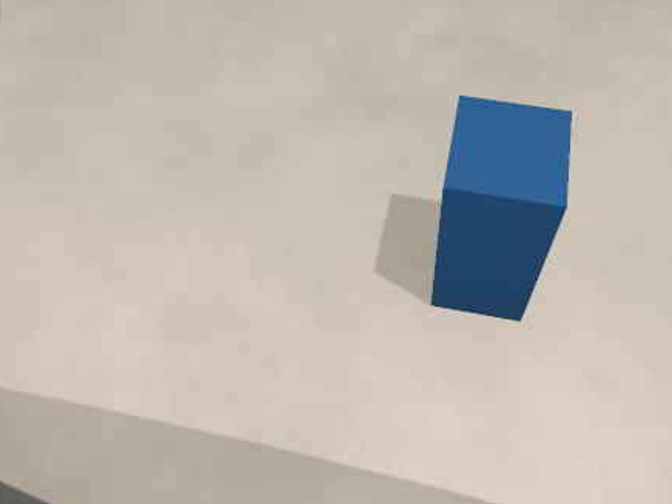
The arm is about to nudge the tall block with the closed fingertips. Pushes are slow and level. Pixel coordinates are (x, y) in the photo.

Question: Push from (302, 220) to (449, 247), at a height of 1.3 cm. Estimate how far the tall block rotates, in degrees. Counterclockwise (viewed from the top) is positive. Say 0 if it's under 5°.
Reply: 0
